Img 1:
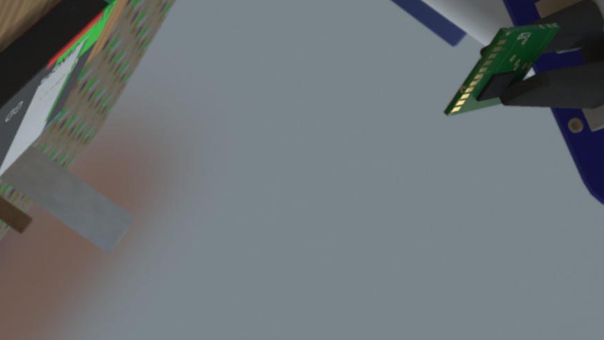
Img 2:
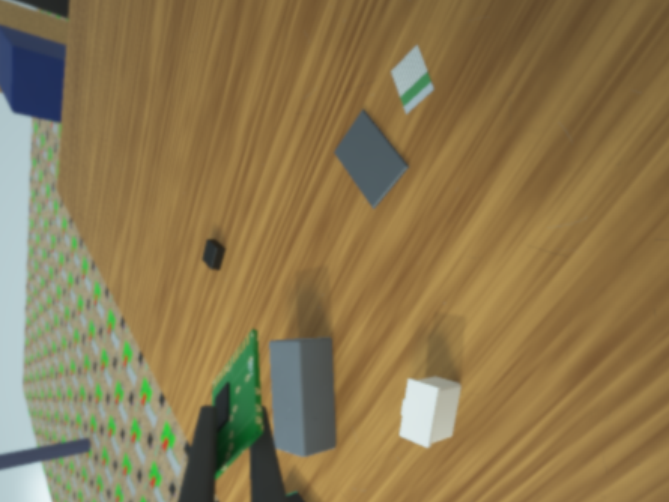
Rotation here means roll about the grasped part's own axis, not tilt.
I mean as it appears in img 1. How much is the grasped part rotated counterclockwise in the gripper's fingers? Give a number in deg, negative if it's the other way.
+28

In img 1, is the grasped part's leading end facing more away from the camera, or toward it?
toward
